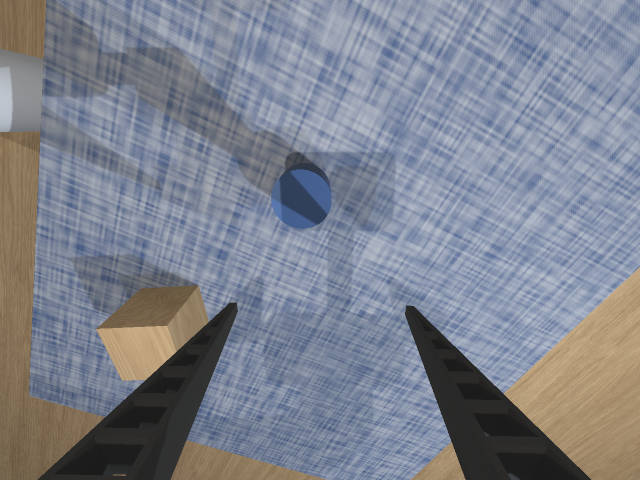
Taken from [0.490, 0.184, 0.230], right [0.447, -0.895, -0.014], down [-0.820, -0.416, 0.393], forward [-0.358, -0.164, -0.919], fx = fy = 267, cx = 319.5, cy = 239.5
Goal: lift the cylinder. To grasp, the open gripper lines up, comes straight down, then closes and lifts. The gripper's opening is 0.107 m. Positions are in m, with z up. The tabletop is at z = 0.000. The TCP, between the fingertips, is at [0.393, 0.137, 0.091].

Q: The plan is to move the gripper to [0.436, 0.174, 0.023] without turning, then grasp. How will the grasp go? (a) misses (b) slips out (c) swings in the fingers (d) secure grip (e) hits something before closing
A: d

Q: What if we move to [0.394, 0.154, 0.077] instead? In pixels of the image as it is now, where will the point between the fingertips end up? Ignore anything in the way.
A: [298, 284]

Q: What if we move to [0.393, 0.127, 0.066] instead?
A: [333, 291]
